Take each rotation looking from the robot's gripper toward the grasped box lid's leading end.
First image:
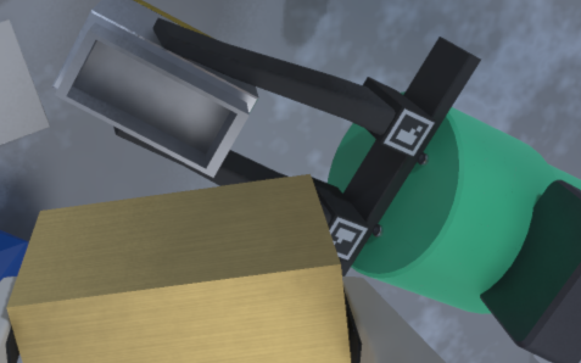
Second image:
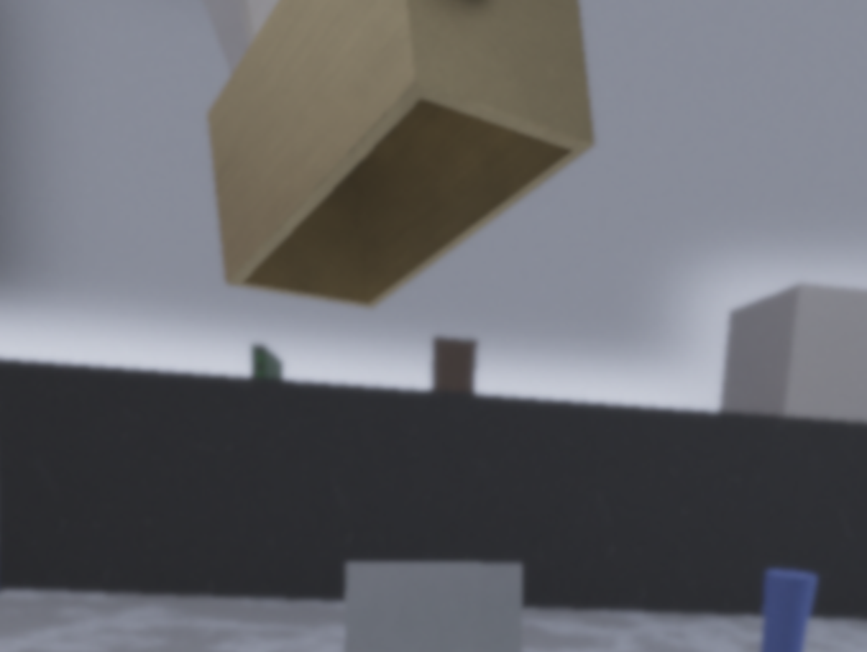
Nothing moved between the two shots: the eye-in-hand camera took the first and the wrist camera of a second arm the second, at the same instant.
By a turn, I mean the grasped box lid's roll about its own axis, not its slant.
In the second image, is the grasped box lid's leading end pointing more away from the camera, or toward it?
toward
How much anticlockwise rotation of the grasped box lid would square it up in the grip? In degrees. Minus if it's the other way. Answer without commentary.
-9
